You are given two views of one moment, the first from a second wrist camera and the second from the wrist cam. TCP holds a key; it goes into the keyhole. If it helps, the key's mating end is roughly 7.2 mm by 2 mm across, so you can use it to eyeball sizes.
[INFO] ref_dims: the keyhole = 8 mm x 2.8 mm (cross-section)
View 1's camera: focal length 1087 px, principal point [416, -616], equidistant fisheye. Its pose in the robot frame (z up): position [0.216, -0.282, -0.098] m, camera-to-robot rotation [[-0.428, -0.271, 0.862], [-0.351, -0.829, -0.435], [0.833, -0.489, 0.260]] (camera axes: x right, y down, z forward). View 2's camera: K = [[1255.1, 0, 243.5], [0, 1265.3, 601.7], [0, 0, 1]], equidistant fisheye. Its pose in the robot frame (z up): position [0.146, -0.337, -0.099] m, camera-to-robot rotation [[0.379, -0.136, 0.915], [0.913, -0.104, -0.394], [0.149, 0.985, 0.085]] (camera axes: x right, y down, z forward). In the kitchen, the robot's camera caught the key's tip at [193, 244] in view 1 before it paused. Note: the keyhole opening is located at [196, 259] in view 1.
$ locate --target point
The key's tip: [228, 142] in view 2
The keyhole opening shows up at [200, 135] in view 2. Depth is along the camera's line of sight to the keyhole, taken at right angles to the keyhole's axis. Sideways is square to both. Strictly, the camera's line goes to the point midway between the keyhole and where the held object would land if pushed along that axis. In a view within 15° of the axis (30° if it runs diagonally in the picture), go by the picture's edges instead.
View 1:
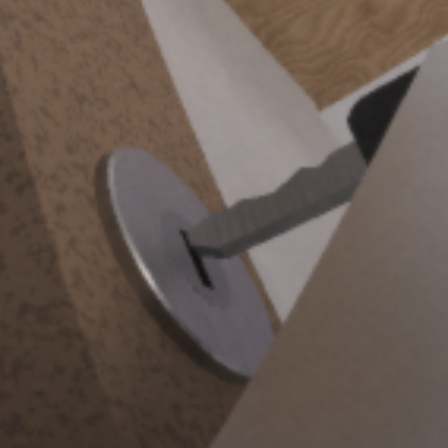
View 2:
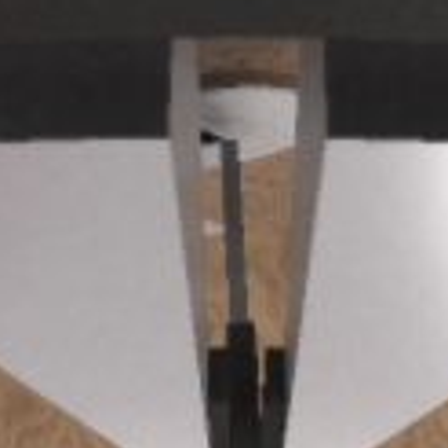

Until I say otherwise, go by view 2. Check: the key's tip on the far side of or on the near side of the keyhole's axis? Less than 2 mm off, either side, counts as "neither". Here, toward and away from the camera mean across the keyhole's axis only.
neither

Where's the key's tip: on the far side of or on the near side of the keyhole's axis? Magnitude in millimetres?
near side, 1 mm

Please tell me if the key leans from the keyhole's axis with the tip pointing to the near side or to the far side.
near side

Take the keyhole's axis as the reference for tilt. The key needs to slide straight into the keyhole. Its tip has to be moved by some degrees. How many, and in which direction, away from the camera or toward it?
2 degrees, away from the camera.

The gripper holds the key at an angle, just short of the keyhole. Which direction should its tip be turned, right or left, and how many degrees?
Left, 5 degrees

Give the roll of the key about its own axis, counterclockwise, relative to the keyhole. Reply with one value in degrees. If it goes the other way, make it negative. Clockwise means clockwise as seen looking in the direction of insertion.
-27

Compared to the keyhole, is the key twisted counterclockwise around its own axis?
no
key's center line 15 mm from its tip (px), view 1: [315, 188]
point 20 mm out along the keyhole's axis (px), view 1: [350, 178]
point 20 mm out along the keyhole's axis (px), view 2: [226, 304]
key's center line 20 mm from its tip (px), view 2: [238, 315]
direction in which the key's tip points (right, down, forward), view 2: [-0.06, -0.99, -0.13]
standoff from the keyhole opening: 2 mm
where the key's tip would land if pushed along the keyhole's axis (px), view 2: [226, 129]
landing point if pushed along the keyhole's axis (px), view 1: [181, 250]
